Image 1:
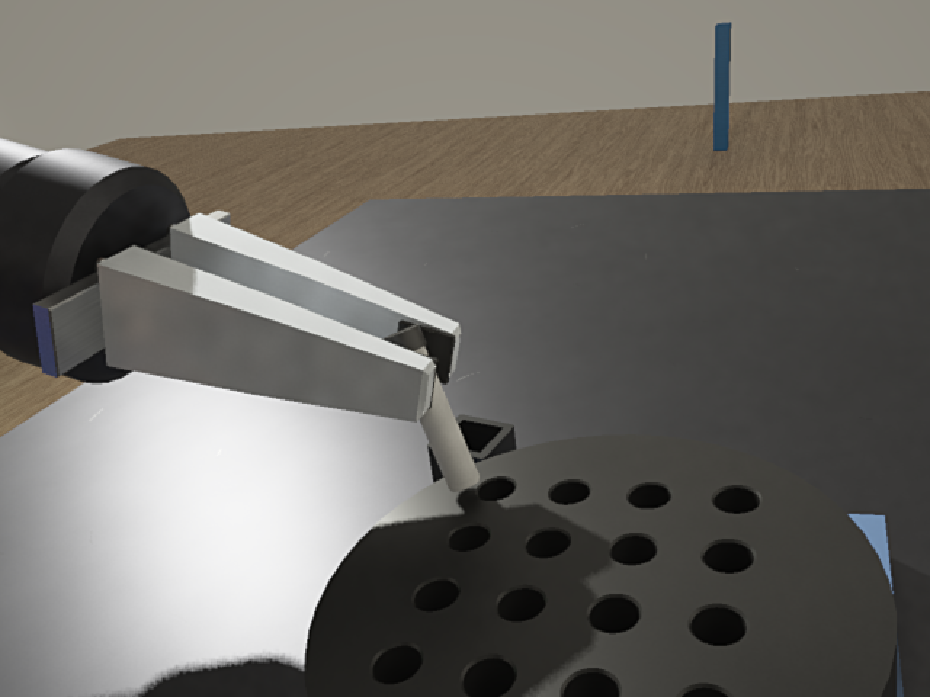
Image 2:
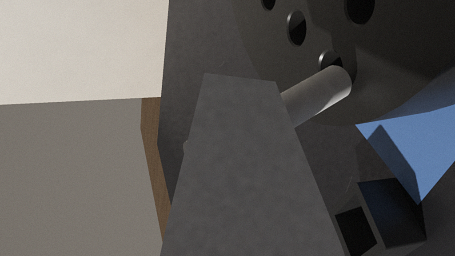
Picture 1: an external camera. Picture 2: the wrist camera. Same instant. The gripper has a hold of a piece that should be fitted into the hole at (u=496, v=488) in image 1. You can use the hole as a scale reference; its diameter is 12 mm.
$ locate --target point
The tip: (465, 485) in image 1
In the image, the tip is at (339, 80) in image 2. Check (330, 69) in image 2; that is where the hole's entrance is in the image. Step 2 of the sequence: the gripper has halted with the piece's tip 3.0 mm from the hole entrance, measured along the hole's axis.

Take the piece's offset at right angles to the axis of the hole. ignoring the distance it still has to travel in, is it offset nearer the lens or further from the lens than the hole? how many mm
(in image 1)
further from the lens, 1.4 mm

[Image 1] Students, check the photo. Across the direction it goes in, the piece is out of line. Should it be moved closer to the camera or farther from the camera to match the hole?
Closer

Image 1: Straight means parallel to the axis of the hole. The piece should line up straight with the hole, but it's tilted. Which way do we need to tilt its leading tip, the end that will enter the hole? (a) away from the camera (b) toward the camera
a

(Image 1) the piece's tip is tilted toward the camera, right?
yes

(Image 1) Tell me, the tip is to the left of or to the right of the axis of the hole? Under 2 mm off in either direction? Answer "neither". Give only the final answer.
left

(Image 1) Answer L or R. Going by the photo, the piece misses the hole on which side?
L
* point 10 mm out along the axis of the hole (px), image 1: (489, 461)
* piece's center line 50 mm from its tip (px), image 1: (401, 336)
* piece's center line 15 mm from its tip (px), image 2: (302, 101)
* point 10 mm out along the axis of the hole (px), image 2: (303, 72)
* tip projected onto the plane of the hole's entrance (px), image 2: (348, 79)
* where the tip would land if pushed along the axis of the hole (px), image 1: (467, 493)
